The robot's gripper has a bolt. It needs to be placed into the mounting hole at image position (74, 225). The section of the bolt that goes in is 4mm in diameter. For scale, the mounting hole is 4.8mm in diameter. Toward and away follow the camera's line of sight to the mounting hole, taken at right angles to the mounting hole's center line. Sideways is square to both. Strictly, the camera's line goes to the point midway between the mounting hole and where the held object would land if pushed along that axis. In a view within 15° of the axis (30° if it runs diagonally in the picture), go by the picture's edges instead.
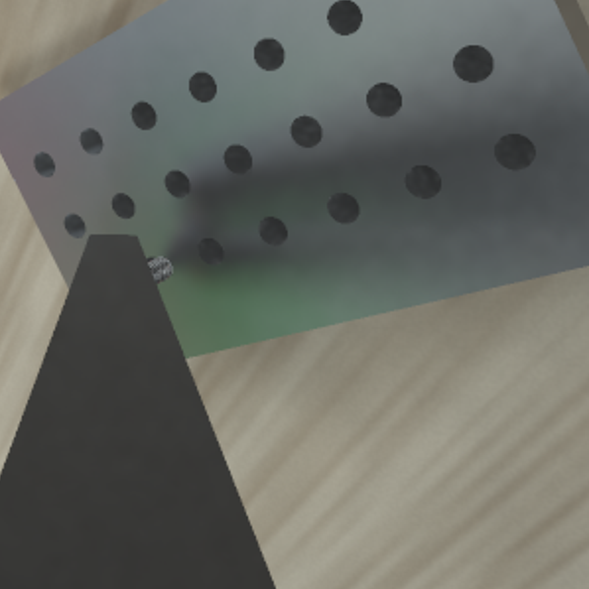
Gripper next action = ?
Swing the bolt's tail end 7.6° down in the image and 3.7° towards the camera, pivoting on its tip. Shift the bolt 14.8 mm up in the image and 13.2 mm away from the camera. Then slide it straight in.
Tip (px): (163, 267)
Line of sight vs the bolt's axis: 44.1°
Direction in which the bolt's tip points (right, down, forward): [0.66, -0.24, 0.71]
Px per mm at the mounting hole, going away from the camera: 4.0
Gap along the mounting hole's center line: 1.7 mm
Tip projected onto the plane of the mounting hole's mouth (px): (169, 263)
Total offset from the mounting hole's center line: 19.9 mm
